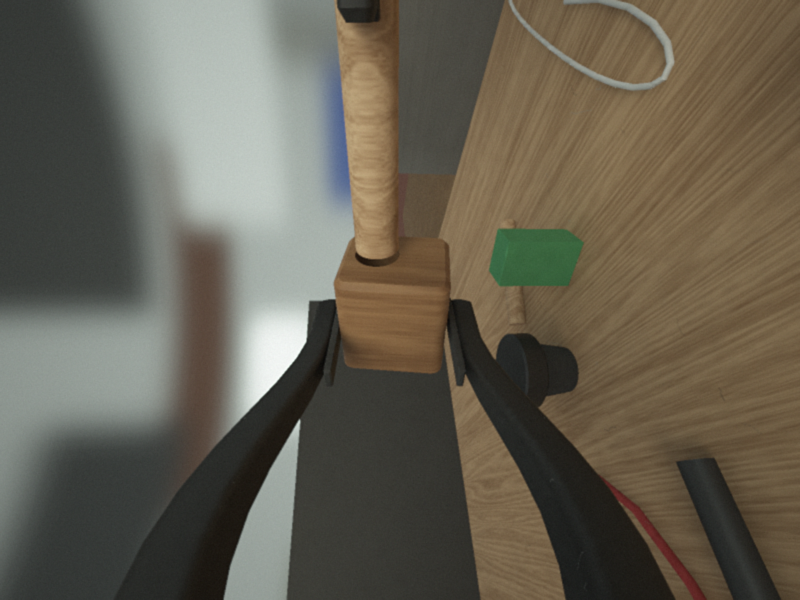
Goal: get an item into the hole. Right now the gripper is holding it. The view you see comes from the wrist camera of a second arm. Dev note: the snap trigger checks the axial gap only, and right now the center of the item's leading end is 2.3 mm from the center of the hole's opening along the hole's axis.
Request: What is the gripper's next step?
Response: It's lined up and straight, so push it straight in.
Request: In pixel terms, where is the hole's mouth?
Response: (377, 254)
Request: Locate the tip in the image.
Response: (377, 247)
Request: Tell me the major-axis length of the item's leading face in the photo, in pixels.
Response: 43
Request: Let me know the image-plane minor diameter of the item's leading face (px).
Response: 22
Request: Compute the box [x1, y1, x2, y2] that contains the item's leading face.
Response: [355, 236, 398, 259]
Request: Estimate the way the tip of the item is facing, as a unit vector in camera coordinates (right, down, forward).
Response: [0.00, 0.77, 0.64]
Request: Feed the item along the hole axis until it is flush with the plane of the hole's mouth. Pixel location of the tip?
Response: (377, 254)
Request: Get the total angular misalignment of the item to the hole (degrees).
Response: 0
